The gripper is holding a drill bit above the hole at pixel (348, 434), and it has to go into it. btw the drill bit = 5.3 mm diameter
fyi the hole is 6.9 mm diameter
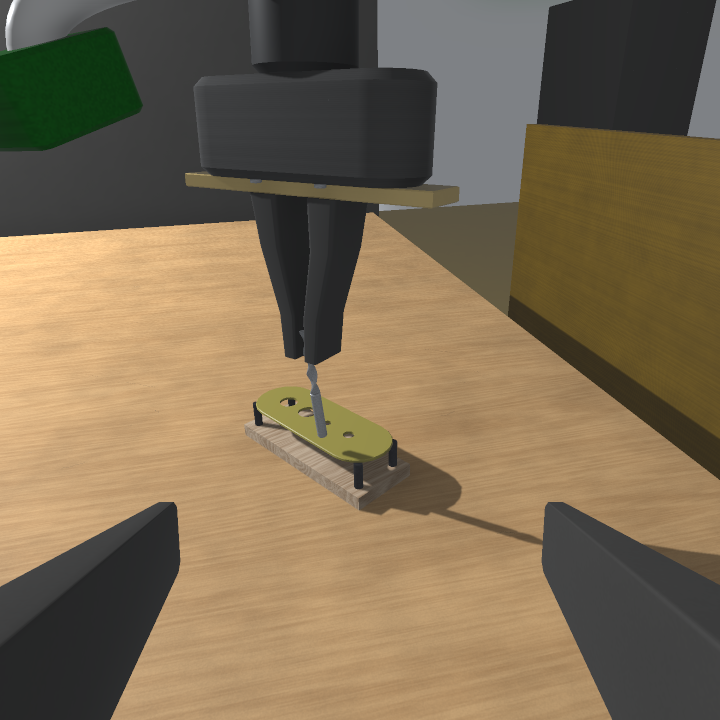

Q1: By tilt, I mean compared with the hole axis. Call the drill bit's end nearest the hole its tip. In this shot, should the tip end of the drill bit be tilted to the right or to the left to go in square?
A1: It should be tilted to the left.
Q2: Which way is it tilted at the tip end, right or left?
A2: right
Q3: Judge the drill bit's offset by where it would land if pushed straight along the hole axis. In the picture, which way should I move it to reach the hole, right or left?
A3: right
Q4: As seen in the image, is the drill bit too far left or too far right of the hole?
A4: Too far left
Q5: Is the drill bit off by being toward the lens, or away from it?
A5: Toward the lens, 12 mm.
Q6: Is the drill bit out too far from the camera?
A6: No
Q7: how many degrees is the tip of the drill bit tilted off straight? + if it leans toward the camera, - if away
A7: -12.2°
